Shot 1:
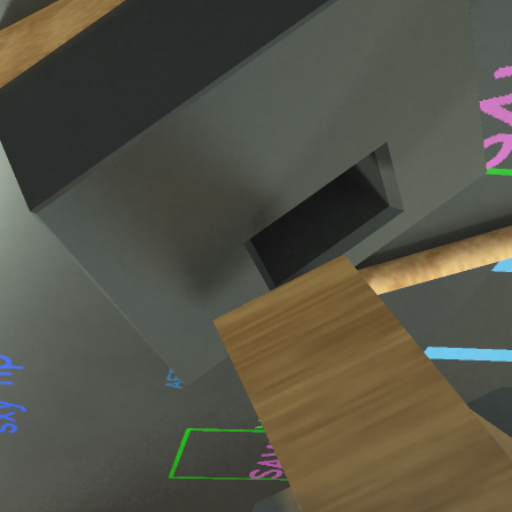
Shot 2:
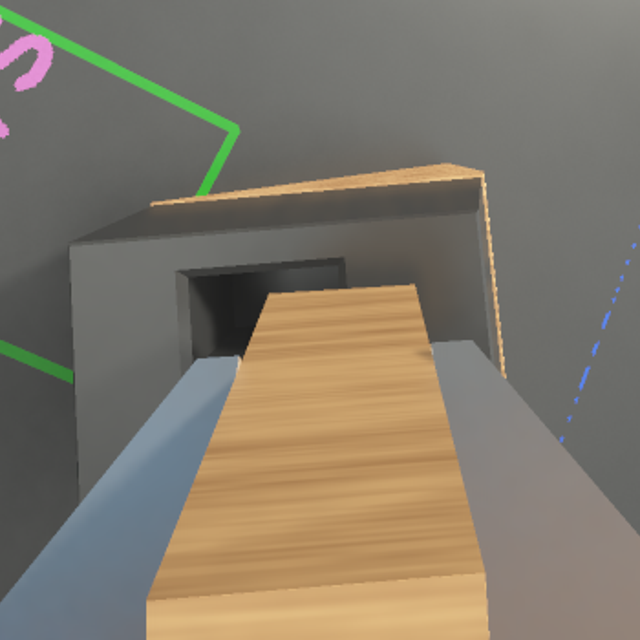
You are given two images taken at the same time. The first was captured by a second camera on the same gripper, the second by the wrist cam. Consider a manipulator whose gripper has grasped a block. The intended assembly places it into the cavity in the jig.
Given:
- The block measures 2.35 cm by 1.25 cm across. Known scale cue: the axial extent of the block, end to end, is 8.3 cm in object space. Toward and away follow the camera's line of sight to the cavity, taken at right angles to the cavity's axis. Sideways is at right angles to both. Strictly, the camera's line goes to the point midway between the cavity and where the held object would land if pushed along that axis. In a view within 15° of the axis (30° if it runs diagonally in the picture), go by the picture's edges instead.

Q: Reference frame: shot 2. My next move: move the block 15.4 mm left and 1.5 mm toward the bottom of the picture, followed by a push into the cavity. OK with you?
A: Not yet. Tilt the block's rear end 8 deg left, pivoting on its leading end. Roll it 3 deg counterclockwise, as seen from its rear end. Then make that move, and slide it straight in.
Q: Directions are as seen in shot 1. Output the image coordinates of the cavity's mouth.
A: [328, 226]
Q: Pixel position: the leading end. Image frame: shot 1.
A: [287, 308]
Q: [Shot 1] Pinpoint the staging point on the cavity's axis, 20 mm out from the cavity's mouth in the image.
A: [413, 299]
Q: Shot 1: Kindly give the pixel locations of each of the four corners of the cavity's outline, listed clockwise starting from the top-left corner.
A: [254, 243], [380, 153], [395, 210], [280, 292]
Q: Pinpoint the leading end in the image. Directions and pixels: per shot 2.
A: [343, 329]
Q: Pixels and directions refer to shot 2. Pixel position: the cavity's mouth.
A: [263, 321]
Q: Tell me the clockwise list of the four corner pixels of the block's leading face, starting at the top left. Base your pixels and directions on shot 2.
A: [268, 293], [414, 284], [418, 365], [271, 376]
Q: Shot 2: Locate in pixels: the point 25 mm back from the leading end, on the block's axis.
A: [340, 385]
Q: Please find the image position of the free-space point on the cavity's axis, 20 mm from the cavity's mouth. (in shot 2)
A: [229, 360]
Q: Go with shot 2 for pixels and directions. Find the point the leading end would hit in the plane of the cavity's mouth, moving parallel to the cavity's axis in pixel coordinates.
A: [352, 314]
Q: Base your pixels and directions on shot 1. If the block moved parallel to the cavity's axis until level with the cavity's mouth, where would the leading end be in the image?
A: [258, 276]
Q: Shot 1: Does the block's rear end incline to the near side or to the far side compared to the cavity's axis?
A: near side
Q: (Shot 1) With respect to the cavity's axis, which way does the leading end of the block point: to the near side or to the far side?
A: far side
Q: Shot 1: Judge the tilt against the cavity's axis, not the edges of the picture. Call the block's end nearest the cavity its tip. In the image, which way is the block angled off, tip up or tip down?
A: Tip up
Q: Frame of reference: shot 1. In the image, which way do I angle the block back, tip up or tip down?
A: Tip down
